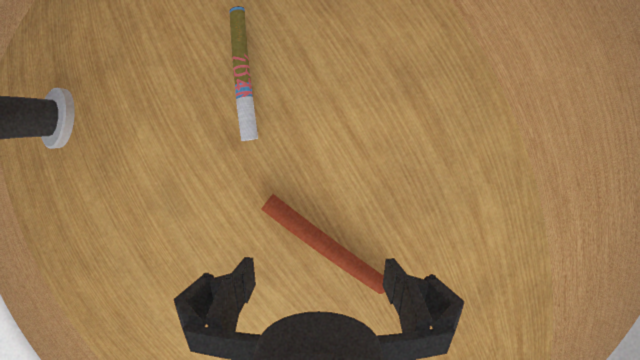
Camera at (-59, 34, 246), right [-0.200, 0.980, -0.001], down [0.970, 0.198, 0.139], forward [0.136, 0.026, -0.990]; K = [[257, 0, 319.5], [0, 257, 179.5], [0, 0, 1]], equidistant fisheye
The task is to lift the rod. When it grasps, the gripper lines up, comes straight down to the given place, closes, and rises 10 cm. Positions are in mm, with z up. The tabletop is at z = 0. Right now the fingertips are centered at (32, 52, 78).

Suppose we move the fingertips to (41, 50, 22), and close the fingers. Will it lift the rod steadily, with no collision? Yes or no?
No

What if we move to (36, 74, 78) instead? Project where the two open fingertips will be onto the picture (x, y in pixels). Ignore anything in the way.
(283, 283) and (408, 280)

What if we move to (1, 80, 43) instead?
(301, 227) and (413, 226)

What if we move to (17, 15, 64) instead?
(217, 235) and (338, 240)
